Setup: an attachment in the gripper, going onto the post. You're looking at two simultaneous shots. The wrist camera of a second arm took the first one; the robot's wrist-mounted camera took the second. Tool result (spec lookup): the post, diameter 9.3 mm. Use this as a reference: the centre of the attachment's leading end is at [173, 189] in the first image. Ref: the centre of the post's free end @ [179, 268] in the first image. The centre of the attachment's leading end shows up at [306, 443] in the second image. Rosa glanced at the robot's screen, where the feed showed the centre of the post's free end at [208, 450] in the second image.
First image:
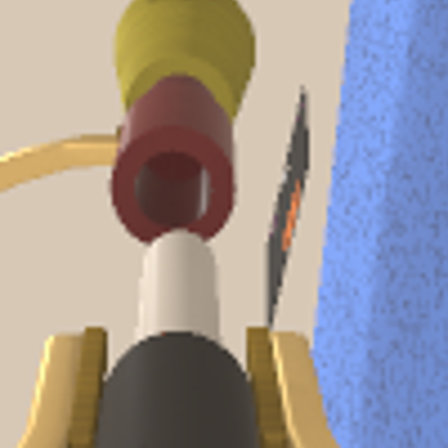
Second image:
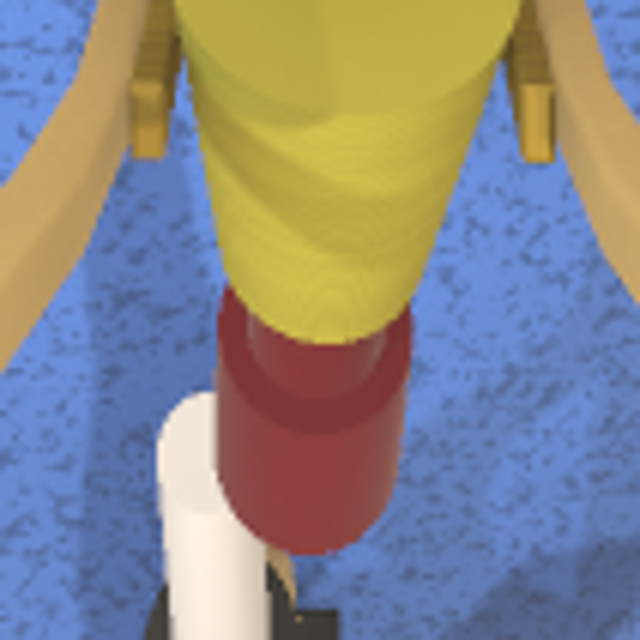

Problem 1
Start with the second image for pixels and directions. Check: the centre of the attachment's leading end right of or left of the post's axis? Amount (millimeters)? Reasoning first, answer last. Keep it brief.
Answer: Leading end at [306, 443], post at [208, 450]
Gap along the axis ≈ 2.8 mm
Pushed straight on, it lands at [306, 462]
Its miss has a component of 97.7 px right
Scale that way ≈ 11.37 px/mm
Offset = 97.7 / 11.37 = 8.6 mm
Answer: Right, 8.6 mm

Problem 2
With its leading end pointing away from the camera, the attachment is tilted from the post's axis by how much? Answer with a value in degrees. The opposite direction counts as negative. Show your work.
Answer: If it were straight, the attachment would be seen about 27° from end-on
It's seen about 28° from end-on
Its back end leans 28 - 27 = 1° farther from the camera, so its leading end points closer to the camera
Answer: -1

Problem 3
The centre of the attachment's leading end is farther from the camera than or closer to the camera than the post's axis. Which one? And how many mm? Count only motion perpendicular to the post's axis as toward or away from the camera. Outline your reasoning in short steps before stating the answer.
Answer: The second image: leading end at [306, 443], post at [208, 450]
The first image: leading end at [173, 189], post at [179, 268]
Let g be the gap along the axis, d the offset away from the second image's camera, and s the offset to the right in the second image
s ≈ 8.6 mm
In the second image it looks -0.6 mm out along the axis: 0.46 g + 0.89 d - 0.05 s = -0.6
In the first image it looks -1.0 mm across the axis (right is positive): 1.0 d + 0.08 s = -1.0
Solving: g = 2.9 mm, d = -1.7 mm
Answer: Closer, 1.7 mm

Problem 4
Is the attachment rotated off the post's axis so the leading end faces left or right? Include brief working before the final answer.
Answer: Leading end at [306, 443]
30 mm back along its center line: [324, 210]
If it were straight, that would be at [301, 219]
The difference has a component of 24.2 px right
At about 12.56 px/mm, that's 24.2 / 12.56 = 1.9 mm
Its back end leans asin(1.9 / 30) = 4° that way, so its leading end points left
Answer: Left
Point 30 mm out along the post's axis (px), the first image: [181, 181]
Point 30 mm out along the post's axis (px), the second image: [194, 230]
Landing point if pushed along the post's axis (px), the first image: [172, 197]

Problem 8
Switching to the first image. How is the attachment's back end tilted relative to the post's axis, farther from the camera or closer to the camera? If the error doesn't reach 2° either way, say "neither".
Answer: Closer

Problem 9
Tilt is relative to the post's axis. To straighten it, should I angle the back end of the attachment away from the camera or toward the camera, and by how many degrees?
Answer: Away from the camera, 4 degrees
